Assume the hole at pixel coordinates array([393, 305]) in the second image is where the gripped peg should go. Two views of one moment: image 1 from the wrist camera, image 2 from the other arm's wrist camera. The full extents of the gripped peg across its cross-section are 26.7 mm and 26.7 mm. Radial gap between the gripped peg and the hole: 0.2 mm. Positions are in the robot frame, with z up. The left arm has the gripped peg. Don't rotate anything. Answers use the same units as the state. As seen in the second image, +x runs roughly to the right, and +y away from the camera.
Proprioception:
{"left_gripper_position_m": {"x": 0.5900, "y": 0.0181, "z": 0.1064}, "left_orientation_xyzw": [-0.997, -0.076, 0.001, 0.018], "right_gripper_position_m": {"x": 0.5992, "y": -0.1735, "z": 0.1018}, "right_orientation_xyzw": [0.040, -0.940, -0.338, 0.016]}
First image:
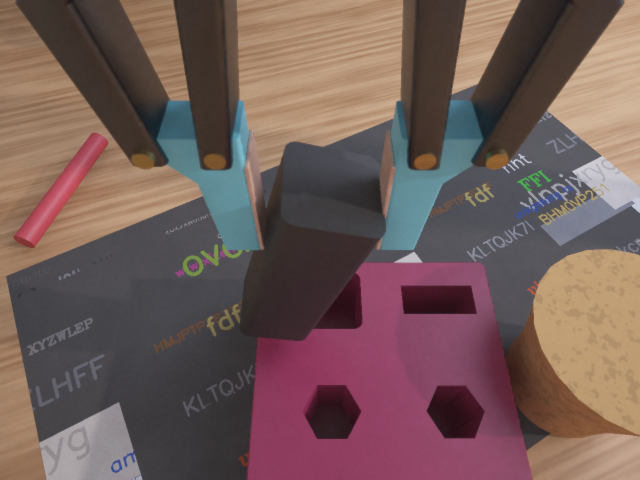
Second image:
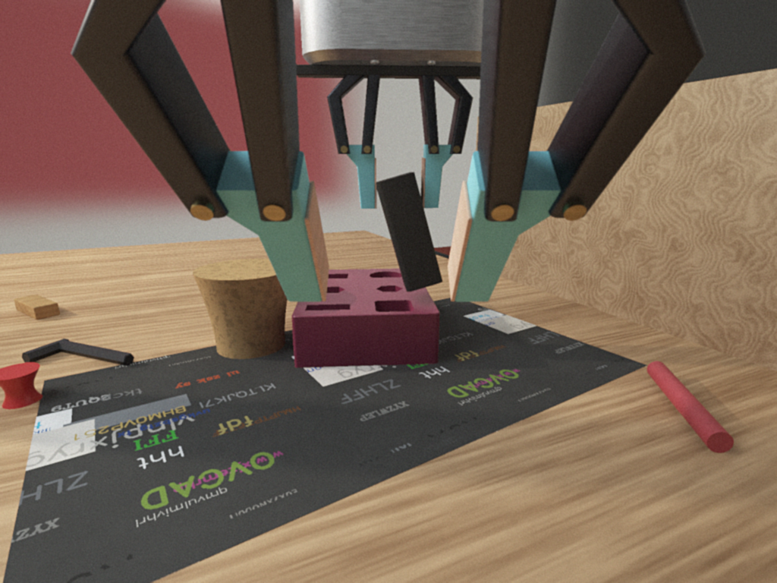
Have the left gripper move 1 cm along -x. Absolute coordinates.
{"x": 0.5800, "y": 0.0181, "z": 0.1064}
